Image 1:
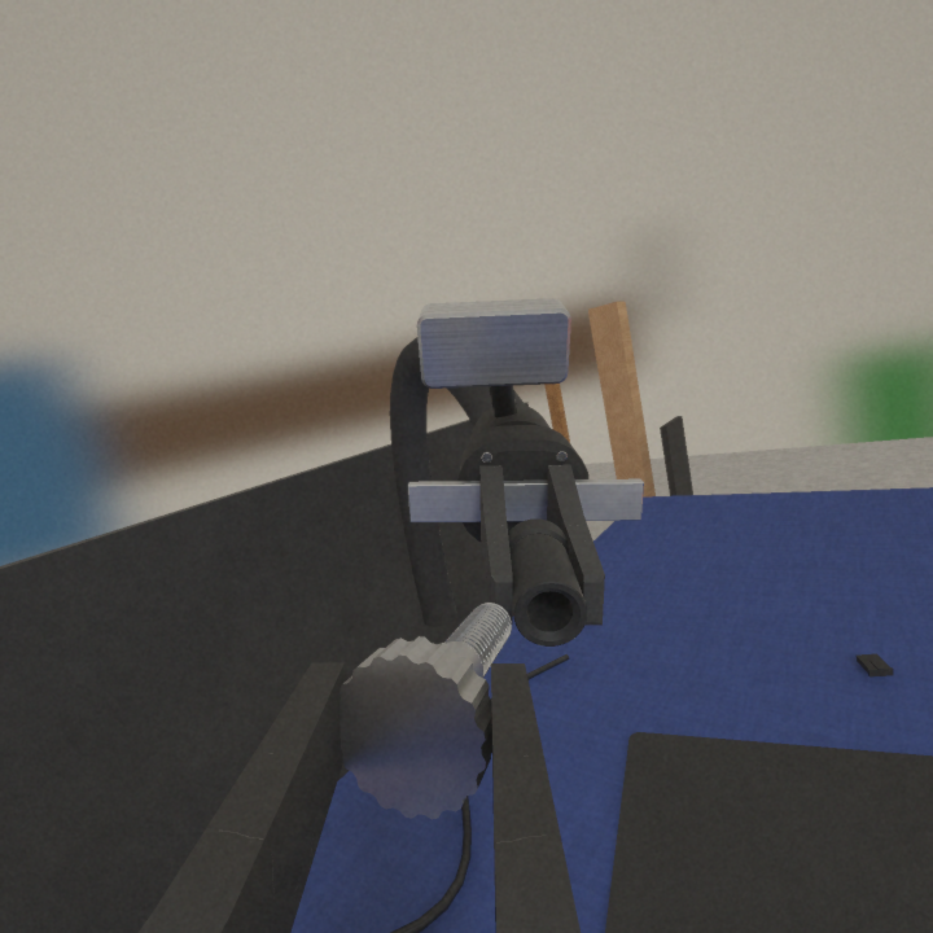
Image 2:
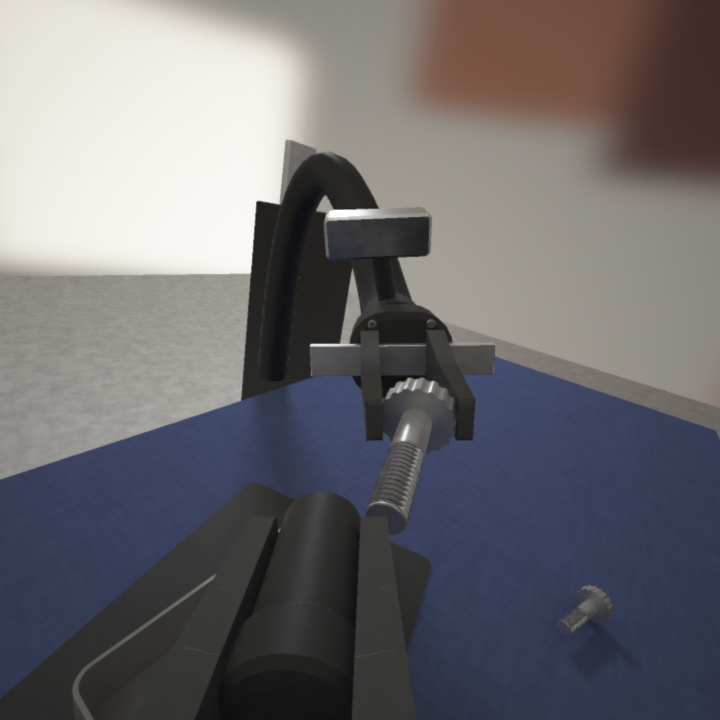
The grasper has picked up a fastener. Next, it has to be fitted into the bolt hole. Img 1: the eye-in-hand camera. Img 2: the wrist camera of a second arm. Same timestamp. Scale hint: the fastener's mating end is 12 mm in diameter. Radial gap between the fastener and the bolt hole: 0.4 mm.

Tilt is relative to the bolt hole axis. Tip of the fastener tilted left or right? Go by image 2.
Left

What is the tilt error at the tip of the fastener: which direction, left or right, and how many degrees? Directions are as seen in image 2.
Left, 15°

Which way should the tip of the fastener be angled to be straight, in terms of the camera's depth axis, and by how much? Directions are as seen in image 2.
Toward the camera, 13°

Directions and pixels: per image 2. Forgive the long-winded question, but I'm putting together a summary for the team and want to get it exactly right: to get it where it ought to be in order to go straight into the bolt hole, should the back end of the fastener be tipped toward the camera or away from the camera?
Away
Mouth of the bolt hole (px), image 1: [550, 615]
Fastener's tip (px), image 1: [491, 622]
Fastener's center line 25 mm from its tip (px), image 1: [462, 661]
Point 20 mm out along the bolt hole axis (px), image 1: [561, 660]
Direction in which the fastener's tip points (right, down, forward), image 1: [0.31, -0.06, 0.95]
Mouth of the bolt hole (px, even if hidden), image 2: [323, 525]
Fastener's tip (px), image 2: [385, 519]
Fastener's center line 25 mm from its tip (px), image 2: [404, 460]
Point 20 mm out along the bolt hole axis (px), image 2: [330, 482]
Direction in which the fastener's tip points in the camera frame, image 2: [-0.30, 0.42, -0.85]
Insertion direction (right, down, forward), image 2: [-0.03, 0.25, -0.97]
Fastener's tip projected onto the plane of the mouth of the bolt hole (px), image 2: [385, 527]
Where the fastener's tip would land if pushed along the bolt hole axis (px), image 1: [491, 617]
